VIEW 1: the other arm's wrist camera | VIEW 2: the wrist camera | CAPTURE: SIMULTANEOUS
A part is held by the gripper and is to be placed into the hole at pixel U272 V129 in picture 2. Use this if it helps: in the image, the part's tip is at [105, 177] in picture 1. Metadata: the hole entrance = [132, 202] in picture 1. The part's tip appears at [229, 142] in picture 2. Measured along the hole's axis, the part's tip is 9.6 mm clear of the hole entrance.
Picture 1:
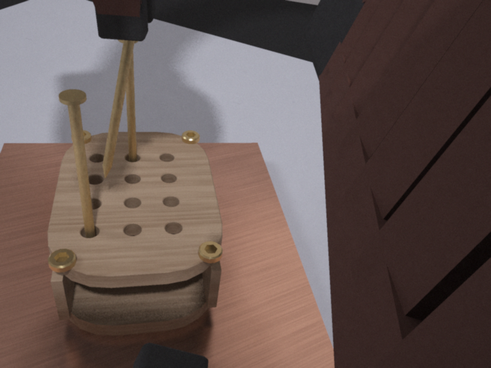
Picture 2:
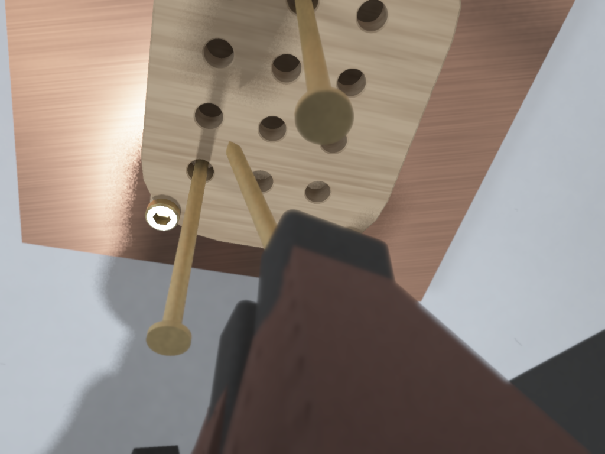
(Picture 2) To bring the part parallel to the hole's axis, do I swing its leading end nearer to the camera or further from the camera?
nearer

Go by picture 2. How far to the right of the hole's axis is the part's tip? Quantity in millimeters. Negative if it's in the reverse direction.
-7.6

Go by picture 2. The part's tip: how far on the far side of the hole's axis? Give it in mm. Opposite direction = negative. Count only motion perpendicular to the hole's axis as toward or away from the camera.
-1.9

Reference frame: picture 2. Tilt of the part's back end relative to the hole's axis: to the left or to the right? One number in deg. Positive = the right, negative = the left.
13

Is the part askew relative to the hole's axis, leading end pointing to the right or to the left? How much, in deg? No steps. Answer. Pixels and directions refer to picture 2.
left, 13°
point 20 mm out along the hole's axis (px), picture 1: [130, 150]
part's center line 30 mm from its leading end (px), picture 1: [121, 83]
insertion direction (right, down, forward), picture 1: [-0.12, 0.77, 0.63]
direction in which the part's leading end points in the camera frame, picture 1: [-0.29, 0.84, 0.46]
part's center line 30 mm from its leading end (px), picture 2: [269, 232]
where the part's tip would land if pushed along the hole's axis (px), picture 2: [232, 117]
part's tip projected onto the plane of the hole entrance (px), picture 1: [107, 201]

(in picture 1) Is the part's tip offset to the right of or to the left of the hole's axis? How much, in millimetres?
left, 7.7 mm
